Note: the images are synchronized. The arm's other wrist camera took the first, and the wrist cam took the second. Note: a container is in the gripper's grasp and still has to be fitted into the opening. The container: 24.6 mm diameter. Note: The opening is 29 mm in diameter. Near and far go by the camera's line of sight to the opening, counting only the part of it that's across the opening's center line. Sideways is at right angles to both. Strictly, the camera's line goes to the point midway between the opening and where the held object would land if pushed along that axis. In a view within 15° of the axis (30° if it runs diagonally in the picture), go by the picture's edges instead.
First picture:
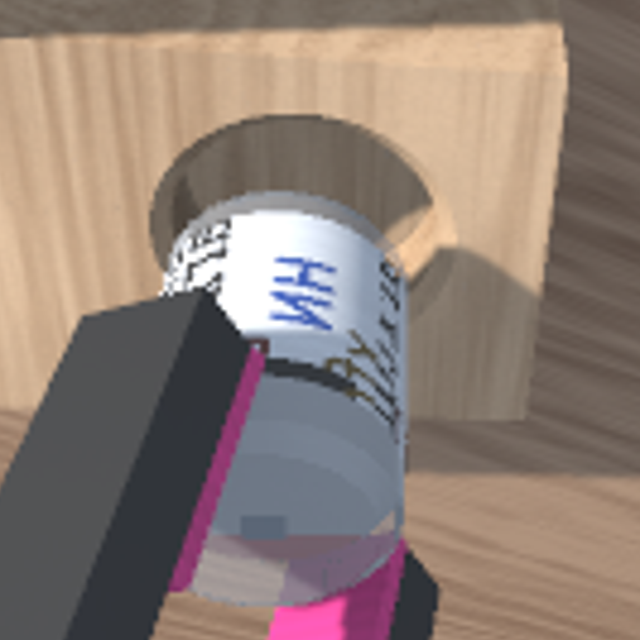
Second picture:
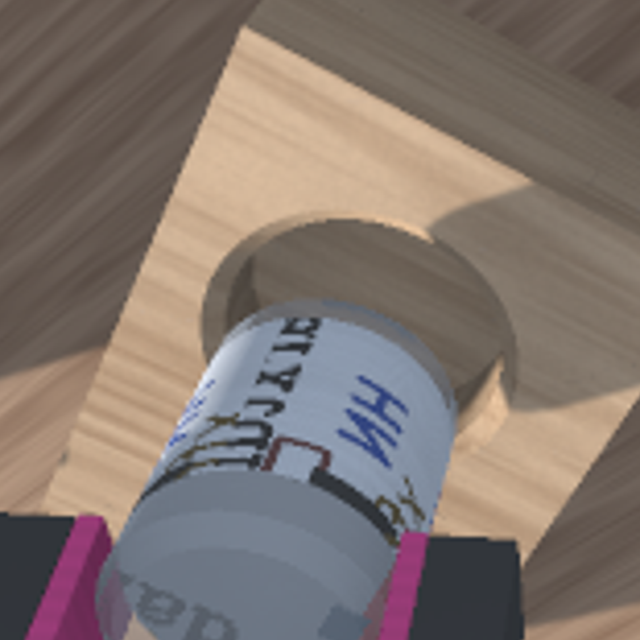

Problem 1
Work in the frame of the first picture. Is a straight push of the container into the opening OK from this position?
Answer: Yes. It's lined up and straight, so guide it straight in.

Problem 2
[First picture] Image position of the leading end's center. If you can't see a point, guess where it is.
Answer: (291, 274)

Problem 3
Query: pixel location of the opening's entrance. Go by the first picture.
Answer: (306, 240)

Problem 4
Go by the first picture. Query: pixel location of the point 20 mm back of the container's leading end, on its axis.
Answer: (276, 403)

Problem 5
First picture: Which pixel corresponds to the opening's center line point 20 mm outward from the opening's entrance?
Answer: (293, 361)

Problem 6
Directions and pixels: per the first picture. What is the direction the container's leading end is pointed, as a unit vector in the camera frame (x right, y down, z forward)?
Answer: [-0.11, -0.67, 0.73]

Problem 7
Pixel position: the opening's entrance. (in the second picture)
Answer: (359, 354)

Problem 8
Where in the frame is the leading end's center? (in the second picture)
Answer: (338, 395)

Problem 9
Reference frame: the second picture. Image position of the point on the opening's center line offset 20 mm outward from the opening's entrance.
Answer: (315, 468)

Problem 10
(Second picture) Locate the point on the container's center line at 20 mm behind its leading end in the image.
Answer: (290, 519)

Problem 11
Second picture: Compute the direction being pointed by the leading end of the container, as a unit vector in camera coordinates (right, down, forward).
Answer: [0.05, -0.59, 0.81]

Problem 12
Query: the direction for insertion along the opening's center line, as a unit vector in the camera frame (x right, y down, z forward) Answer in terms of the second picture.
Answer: [0.05, -0.59, 0.81]

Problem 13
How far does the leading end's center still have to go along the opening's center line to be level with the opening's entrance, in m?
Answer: 0.0066 m

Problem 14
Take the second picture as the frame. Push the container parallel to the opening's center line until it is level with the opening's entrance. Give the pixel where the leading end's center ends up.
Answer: (352, 360)

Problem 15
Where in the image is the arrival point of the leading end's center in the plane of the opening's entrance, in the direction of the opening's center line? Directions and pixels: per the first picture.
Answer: (295, 237)

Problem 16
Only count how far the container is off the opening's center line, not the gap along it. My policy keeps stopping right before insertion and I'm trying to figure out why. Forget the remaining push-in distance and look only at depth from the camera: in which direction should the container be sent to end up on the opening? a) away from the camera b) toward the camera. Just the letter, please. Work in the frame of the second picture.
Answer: b

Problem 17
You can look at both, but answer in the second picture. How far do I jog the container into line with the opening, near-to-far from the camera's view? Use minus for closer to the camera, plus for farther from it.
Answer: -1.1 mm
